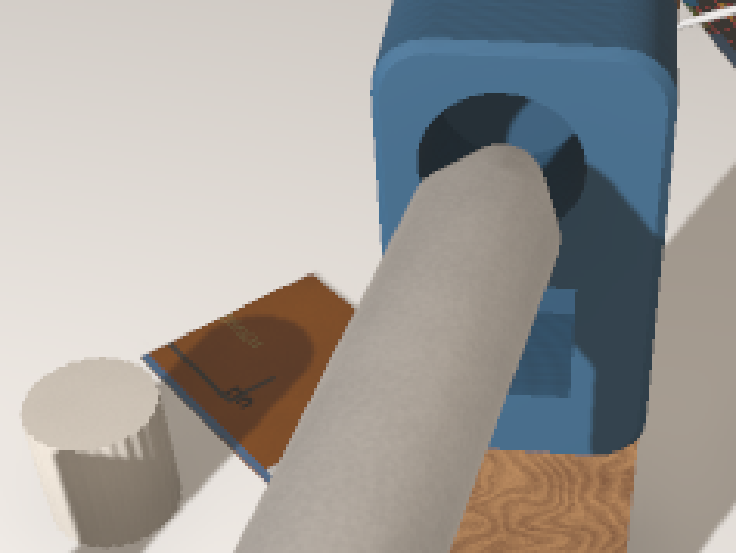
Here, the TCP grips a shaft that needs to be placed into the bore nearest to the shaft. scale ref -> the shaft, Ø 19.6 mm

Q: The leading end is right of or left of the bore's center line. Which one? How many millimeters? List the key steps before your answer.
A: Leading end at [506, 177], bore at [501, 168]
Gap along the axis ≈ 1.9 mm
Pushed straight in, it lands at [508, 168]
Its miss has a component of 6.5 px right
Scale that way ≈ 7.59 px/mm
Offset = 6.5 / 7.59 = 0.9 mm
Answer: 0.9 mm right
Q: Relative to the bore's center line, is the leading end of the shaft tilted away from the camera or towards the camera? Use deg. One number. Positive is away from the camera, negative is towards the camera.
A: -1
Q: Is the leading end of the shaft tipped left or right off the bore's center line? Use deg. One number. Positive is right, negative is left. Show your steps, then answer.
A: Leading end at [506, 177]
50 mm back along its center line: [393, 439]
If it were straight, that would be at [467, 447]
The difference has a component of 74.8 px left
At about 9.4 px/mm, that's 74.8 / 9.4 = 8.0 mm
Its rear end leans asin(8.0 / 50) = 9° that way, so its leading end points right
Answer: 9
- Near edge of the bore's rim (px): [512, 94]
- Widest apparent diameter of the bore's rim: 170 px
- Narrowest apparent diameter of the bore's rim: 142 px
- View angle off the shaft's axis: 37°
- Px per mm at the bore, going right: 7.6
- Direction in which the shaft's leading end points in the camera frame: [0.25, -0.69, 0.68]
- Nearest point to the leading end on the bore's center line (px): [500, 176]
